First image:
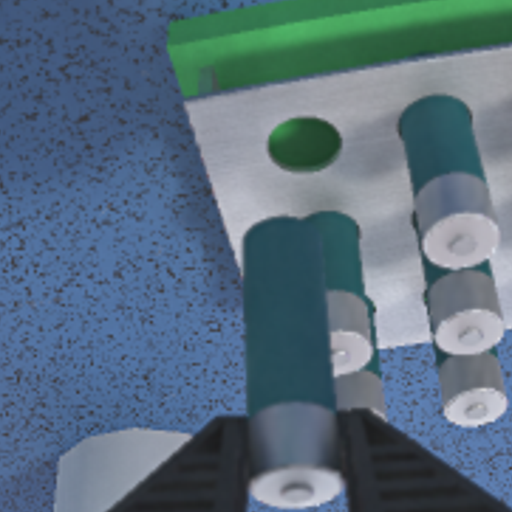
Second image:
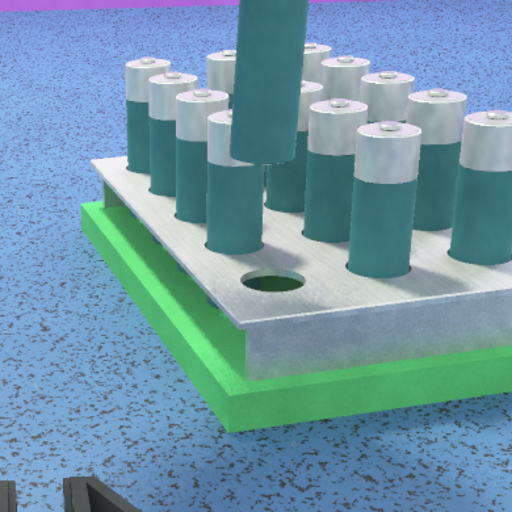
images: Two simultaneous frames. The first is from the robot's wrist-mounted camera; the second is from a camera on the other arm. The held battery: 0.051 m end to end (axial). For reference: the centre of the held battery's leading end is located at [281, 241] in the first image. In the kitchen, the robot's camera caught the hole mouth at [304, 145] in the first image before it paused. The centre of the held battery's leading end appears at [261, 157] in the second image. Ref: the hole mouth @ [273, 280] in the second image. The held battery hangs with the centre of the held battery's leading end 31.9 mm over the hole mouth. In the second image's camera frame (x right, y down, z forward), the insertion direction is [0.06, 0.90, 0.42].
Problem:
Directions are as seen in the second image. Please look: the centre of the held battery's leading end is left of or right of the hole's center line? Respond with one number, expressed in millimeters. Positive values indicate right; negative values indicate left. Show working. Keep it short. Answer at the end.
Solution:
Leading end at [261, 157], hole at [273, 280]
Gap along the axis ≈ 31.9 mm
Pushed straight in, it lands at [257, 290]
Its miss has a component of 14.9 px left
Scale that way ≈ 4.29 px/mm
Offset = 14.9 / 4.29 = 3.5 mm
Answer: -3.5

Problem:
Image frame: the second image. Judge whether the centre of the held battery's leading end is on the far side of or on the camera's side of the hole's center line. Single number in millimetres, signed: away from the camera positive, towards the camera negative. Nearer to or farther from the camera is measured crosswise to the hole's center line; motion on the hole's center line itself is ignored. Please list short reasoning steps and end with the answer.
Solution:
The second image: leading end at [261, 157], hole at [273, 280]
The first image: leading end at [281, 241], hole at [304, 145]
Let g be the gap along the axis, d the offset away from the second image's camera, and s the offset to the right in the second image
s ≈ -3.5 mm
In the second image it looks 27.3 mm out along the axis: 0.93 g + 0.36 d = 27.3
In the first image it looks -5.5 mm across the axis (right is positive): 0.96 d - 0.27 s = -5.5
Solving: g = 32.0 mm, d = -6.7 mm
Answer: -6.7

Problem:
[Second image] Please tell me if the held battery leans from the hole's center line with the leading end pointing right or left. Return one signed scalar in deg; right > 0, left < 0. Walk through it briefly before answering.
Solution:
Leading end at [261, 157]
30 mm back along its center line: [272, 17]
If it were straight, that would be at [265, 17]
The difference has a component of 6.7 px right
At about 4.84 px/mm, that's 6.7 / 4.84 = 1.4 mm
Its back end leans asin(1.4 / 30) = 3° that way, so its leading end points left
Answer: -3
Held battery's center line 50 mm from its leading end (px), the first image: [296, 488]
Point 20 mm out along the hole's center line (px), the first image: [310, 213]
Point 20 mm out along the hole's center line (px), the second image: [275, 199]
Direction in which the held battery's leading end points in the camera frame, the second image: [0.01, 0.91, 0.42]
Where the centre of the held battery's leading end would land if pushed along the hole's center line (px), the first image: [275, 128]
